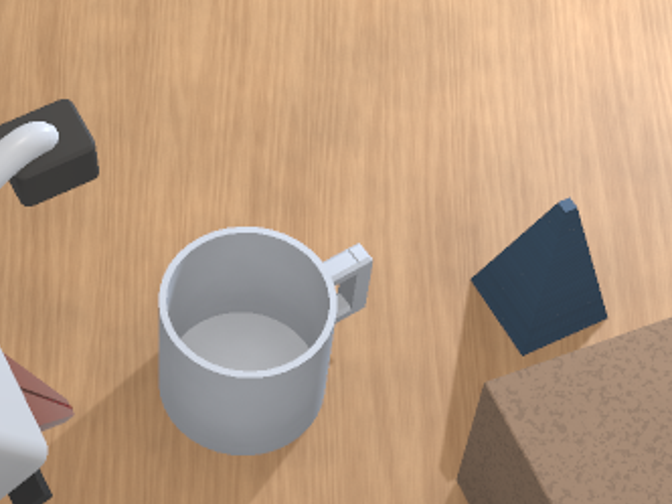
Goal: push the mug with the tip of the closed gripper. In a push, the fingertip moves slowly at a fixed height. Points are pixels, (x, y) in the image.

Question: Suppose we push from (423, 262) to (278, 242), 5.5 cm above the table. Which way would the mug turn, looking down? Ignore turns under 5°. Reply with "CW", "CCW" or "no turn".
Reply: CCW
